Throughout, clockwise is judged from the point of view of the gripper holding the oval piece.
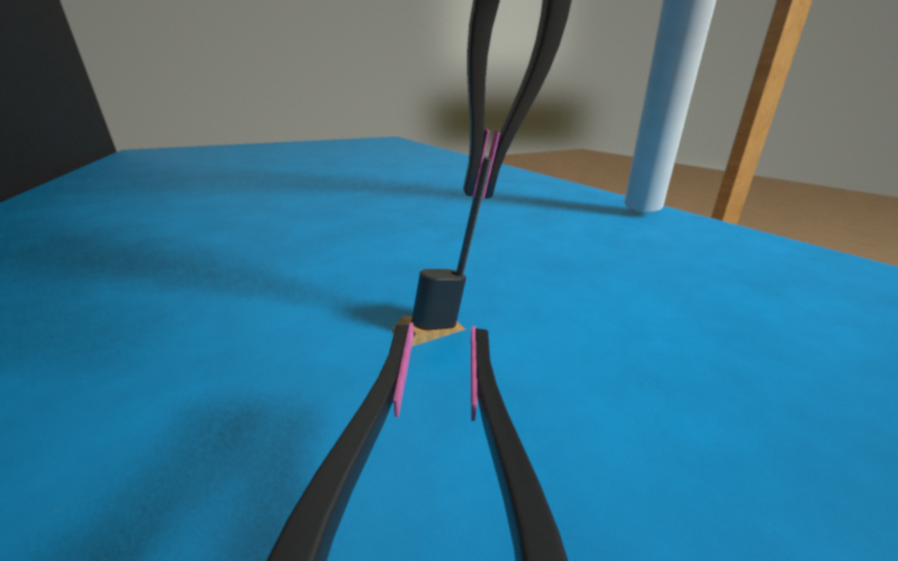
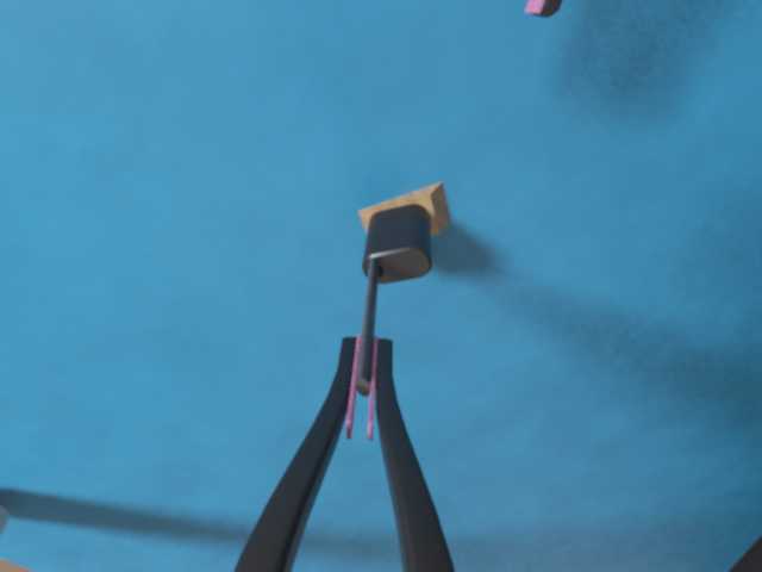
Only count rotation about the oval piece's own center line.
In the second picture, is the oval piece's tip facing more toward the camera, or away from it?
Away
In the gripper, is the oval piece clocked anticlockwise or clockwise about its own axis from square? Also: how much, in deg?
13 degrees anticlockwise
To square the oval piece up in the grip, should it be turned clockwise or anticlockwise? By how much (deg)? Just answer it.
13 degrees clockwise
